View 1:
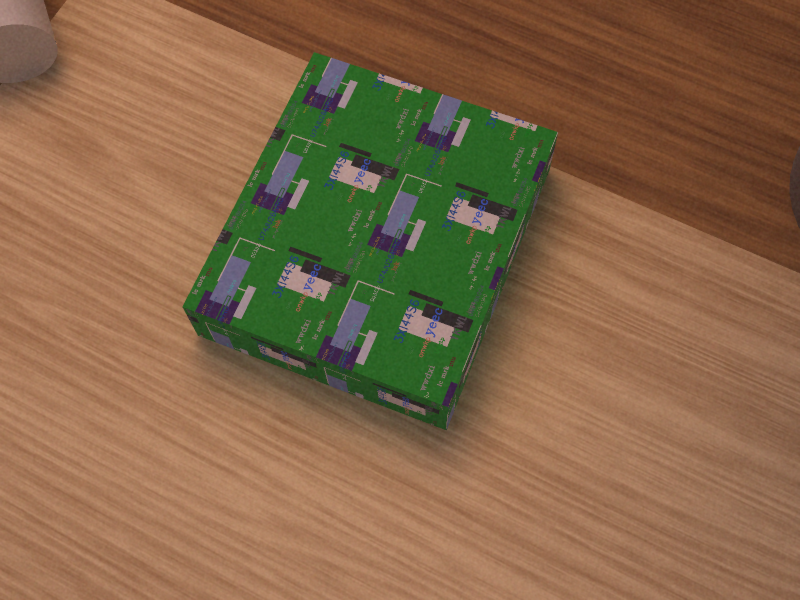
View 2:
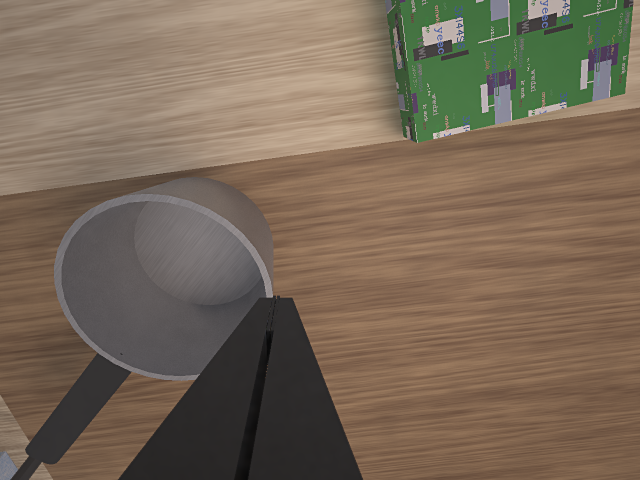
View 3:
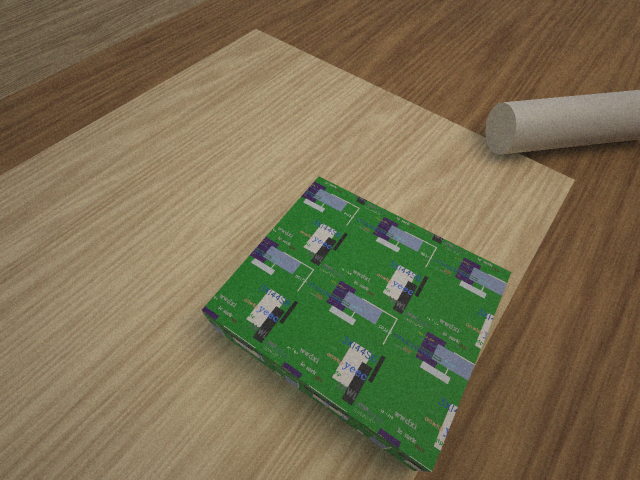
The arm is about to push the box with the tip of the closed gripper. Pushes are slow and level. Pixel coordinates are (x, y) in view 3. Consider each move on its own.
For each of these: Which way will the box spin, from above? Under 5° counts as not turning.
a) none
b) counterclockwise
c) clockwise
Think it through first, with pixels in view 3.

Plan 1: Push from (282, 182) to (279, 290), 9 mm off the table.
Center of mass: (359, 301)
Looking along the push, its line passes 47 mm right of the center of mass.
Pushing on the right turns it counterclockwise.
Answer: b

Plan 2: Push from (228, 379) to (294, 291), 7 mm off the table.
Center of mass: (359, 301)
Looking along the push, its line passes 38 mm left of the center of mass.
Pushing on the left turns it clockwise.
Answer: c

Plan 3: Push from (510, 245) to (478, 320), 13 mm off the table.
Center of mass: (359, 301)
Looking along the push, its line passes 62 mm left of the center of mass.
Pushing on the left turns it clockwise.
Answer: c

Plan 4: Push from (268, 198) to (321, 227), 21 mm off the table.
Center of mass: (359, 301)
Looking along the push, its line passes 29 mm left of the center of mass.
Pushing on the left turns it clockwise.
Answer: c

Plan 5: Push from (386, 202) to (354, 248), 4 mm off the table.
Center of mass: (359, 301)
Looking along the push, its line passes 23 mm right of the center of mass.
Pushing on the right turns it counterclockwise.
Answer: b

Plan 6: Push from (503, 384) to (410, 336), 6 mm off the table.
Center of mass: (359, 301)
Looking along the push, its line passes 1 mm left of the center of mass.
That leaves almost no lever to turn it.
Answer: a
